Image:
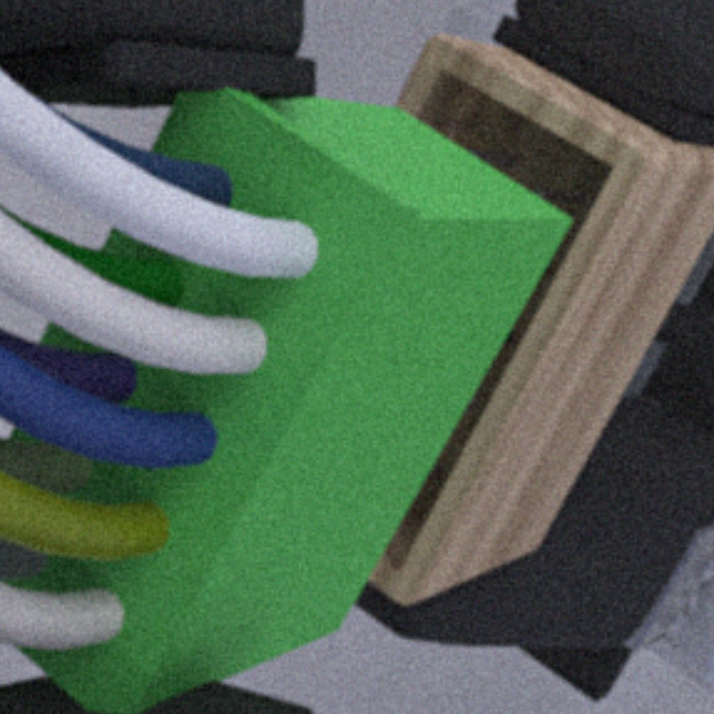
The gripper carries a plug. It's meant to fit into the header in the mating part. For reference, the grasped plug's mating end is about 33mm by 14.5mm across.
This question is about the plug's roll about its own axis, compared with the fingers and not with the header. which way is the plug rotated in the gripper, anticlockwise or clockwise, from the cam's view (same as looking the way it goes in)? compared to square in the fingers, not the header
clockwise
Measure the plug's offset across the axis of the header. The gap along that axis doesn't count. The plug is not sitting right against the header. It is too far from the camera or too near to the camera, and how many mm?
Too far from the camera, by 0.6 mm.
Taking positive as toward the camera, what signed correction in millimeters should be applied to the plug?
+0.6 mm
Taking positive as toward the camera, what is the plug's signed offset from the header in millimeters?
-0.6 mm
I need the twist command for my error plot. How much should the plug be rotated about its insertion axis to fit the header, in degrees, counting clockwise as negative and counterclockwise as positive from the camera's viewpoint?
2°
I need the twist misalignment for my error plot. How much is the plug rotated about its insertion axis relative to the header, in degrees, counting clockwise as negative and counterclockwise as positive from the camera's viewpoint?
-2°
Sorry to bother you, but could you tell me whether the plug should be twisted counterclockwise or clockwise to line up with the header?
Counterclockwise
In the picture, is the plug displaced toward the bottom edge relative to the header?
Yes
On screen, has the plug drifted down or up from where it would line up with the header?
Down
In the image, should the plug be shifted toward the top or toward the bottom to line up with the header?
Toward the top
